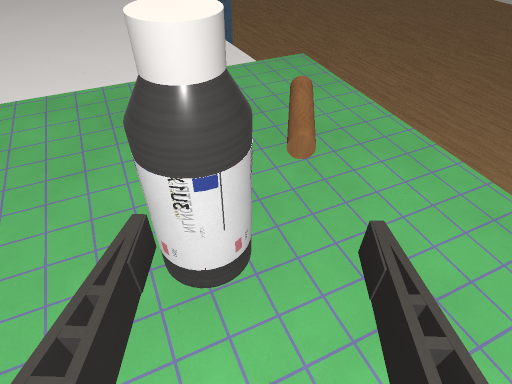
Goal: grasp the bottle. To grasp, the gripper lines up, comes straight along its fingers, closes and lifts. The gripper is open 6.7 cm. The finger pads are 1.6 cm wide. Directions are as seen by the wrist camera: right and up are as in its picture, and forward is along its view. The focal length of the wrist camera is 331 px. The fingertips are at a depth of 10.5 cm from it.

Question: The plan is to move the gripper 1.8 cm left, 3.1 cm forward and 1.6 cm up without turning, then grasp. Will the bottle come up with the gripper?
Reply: Yes.

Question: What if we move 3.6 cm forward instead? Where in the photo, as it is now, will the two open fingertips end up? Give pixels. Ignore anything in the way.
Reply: (178, 221) and (335, 225)

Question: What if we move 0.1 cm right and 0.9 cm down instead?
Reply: (156, 260) and (367, 266)
